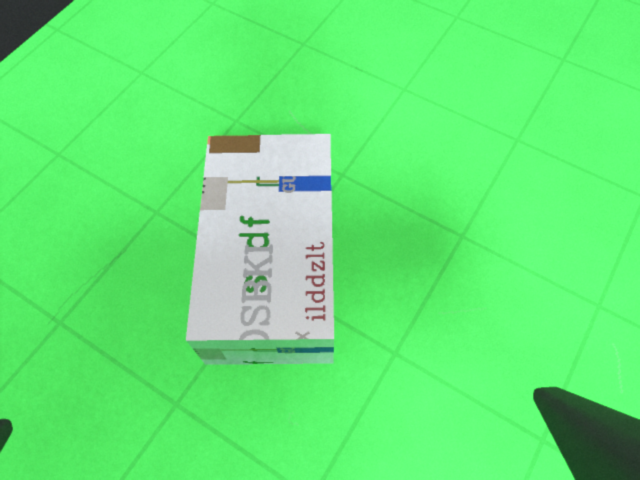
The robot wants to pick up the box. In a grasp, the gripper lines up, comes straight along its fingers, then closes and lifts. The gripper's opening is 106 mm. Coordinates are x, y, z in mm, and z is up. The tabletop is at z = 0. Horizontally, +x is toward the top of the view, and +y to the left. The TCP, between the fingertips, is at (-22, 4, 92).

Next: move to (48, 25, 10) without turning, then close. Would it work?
Yes.

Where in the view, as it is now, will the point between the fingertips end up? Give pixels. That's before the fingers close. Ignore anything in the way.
(244, 266)

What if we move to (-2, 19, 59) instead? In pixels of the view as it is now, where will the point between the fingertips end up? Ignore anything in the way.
(233, 356)

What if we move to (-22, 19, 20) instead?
(247, 449)

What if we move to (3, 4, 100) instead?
(275, 280)

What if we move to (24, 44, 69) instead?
(145, 258)

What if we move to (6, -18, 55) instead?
(363, 330)
